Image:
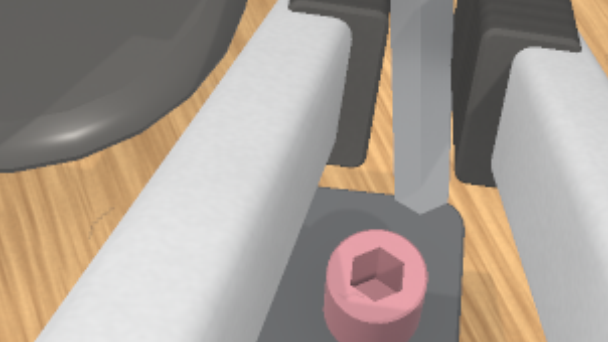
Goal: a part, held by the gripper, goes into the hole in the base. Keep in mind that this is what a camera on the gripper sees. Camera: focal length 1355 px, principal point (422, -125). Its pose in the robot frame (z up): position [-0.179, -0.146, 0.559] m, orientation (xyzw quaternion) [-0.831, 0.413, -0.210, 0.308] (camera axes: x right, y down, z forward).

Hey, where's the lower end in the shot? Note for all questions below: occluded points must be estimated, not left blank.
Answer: (422, 189)
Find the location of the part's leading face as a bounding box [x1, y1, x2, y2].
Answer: [398, 168, 445, 211]
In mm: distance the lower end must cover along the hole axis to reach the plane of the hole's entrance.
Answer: 23.0 mm
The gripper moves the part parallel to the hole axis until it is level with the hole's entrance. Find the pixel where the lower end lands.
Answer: (407, 268)
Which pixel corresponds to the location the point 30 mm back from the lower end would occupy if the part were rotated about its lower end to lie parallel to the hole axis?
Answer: (445, 64)
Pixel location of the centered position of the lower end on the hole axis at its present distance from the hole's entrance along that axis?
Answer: (389, 195)
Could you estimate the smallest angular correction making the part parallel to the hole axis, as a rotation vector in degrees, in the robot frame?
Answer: [6, 1, 0]
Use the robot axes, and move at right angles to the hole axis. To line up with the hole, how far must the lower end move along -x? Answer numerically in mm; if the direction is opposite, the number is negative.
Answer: 3.5
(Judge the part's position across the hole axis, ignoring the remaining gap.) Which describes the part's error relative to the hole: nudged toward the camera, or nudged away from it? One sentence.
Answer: It's nudged away from the camera.
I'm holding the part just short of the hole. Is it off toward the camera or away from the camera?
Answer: It's off away from the camera.
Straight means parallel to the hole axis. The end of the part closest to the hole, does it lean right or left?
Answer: It leans right.
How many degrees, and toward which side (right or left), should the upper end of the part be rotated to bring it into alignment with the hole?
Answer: 6° to the right
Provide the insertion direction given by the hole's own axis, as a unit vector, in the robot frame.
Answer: [0.00, 0.00, -1.00]
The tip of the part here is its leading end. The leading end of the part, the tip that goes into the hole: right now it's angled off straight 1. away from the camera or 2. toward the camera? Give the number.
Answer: 2
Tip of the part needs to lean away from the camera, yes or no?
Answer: Yes
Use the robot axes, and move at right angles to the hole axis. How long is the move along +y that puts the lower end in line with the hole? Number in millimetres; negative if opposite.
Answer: 3.1
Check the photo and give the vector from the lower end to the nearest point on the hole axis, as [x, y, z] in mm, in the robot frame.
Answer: [-3.5, 3.1, 0.0]
